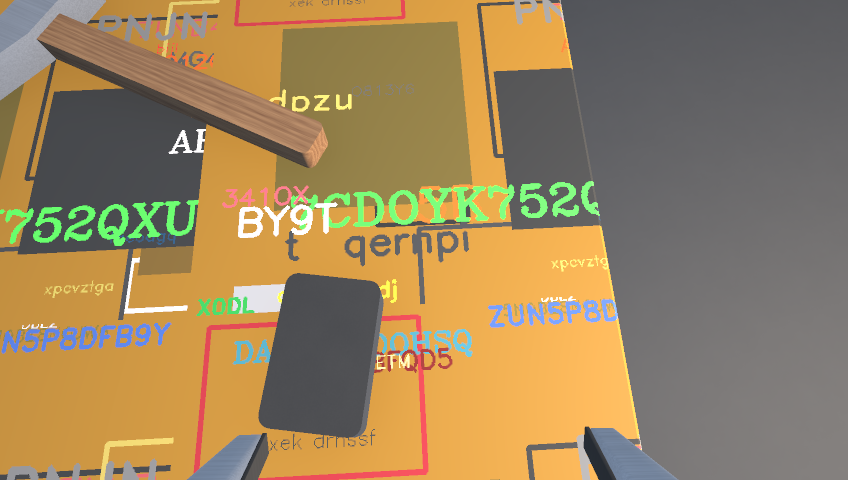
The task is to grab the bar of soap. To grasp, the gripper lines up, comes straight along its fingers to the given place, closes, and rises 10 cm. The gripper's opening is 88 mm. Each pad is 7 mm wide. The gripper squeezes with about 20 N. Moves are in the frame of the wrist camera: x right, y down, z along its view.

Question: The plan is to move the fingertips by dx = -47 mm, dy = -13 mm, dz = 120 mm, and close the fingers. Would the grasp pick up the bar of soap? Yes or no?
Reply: No

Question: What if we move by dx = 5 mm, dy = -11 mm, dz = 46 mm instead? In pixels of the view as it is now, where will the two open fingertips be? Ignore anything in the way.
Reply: (318, 364) and (558, 359)
